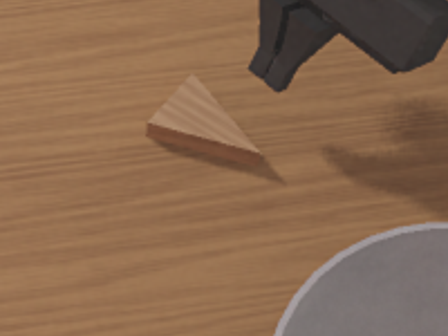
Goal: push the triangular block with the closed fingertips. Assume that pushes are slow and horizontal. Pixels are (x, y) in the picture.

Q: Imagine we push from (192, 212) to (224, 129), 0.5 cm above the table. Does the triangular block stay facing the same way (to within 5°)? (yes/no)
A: no
